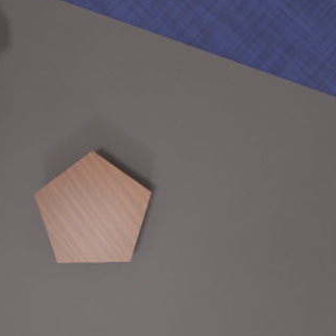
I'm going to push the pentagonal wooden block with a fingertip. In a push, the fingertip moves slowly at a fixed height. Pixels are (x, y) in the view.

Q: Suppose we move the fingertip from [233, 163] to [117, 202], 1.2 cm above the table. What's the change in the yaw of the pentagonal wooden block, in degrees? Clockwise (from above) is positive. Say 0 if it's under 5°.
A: 0
